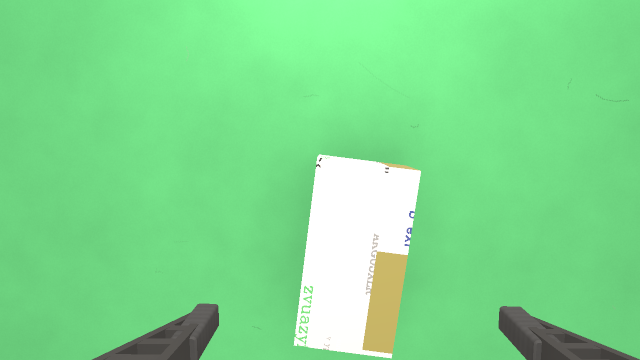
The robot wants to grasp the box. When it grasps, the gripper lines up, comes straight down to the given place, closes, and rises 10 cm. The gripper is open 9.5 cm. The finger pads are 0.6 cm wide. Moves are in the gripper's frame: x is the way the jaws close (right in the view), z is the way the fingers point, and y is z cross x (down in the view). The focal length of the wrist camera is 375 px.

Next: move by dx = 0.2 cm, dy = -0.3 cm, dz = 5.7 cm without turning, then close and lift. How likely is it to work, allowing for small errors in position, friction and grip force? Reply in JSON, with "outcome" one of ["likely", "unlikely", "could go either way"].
{"outcome": "likely"}

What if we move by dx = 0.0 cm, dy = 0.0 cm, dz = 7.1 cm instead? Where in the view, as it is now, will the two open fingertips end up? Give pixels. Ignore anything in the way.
[257, 252] and [437, 253]

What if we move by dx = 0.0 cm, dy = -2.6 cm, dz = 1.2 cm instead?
[226, 231] and [487, 232]

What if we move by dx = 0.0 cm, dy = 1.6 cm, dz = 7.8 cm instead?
[260, 276] and [433, 277]

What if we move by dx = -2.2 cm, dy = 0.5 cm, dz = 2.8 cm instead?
[186, 294] and [413, 295]

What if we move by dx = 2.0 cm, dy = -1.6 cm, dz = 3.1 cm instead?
[287, 245] and [516, 246]

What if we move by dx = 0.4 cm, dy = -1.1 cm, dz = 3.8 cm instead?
[252, 251] and [470, 252]
